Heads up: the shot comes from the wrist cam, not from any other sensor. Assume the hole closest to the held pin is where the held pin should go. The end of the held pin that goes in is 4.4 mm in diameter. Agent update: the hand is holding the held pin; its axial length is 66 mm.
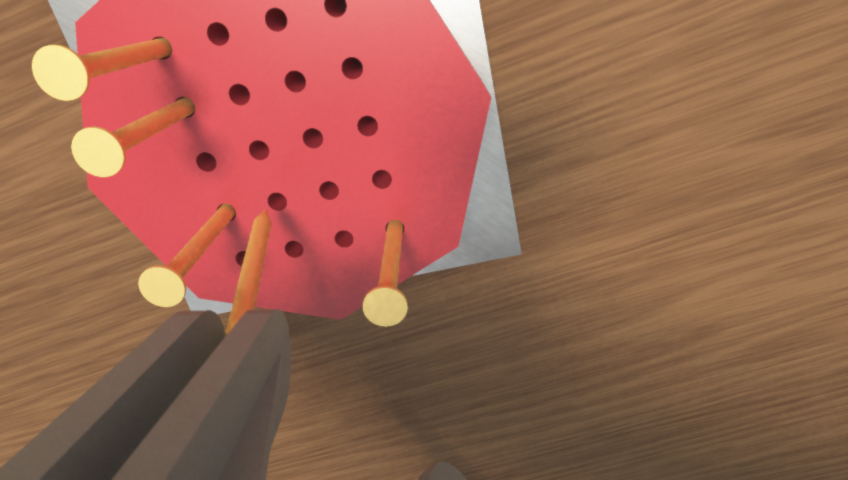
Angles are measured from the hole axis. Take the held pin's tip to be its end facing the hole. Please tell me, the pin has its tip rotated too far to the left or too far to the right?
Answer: Too far to the left.

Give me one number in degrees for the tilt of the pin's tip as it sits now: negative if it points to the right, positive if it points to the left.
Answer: +7°

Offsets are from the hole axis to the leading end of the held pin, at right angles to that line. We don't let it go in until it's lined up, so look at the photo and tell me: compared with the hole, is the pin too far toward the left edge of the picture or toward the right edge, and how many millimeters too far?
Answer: Toward the left edge, 0.6 mm

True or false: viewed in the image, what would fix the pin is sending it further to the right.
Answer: True

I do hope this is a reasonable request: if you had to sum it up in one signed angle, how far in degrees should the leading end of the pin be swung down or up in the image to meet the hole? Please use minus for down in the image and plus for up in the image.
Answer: -8°

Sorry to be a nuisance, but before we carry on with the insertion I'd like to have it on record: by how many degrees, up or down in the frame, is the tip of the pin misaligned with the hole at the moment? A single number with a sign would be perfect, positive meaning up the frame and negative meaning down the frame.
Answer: +8°

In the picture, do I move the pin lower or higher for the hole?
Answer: Move it lower in the picture.
